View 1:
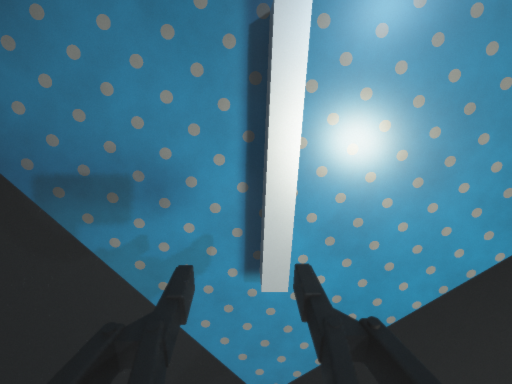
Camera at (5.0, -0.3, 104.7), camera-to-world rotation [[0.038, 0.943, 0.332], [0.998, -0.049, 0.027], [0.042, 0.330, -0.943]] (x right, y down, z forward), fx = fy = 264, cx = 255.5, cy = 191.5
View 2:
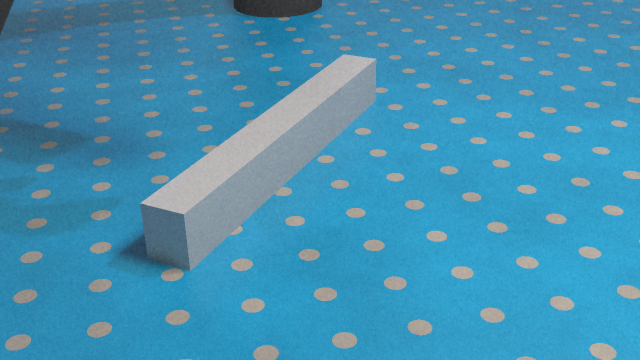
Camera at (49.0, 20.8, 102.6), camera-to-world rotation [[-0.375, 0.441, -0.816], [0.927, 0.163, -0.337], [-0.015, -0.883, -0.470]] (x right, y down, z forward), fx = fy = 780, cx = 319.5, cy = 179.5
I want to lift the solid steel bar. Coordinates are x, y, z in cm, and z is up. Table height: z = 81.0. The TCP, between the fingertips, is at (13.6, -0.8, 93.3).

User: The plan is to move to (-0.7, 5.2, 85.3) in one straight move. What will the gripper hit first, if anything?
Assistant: Nothing

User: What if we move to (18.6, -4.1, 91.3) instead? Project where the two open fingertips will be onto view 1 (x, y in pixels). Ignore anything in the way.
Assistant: (156, 326) and (235, 324)
